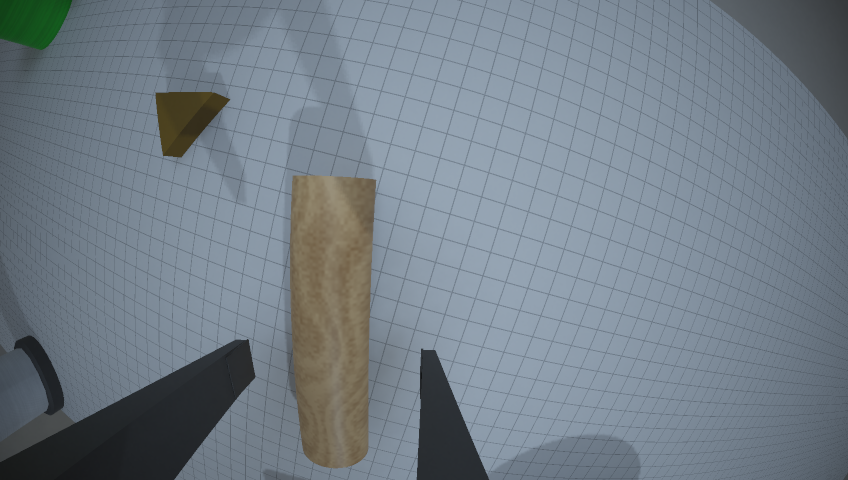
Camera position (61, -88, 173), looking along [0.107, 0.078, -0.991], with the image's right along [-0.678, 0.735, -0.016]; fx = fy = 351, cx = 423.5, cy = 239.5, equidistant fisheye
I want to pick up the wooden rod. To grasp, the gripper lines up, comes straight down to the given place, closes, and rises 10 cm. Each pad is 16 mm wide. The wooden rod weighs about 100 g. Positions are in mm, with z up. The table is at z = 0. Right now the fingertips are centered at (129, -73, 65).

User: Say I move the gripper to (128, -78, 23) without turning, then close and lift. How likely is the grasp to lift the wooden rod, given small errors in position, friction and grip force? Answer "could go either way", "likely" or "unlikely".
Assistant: could go either way

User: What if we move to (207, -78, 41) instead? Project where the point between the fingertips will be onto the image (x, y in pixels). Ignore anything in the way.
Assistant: (249, 426)

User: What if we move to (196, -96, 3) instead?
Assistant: (262, 359)

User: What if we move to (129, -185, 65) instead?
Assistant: (139, 163)

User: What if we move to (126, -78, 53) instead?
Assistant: (334, 338)

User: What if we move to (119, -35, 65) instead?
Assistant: (428, 413)

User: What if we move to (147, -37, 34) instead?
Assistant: (385, 406)

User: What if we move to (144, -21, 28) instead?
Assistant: (415, 415)

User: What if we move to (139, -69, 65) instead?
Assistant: (323, 390)
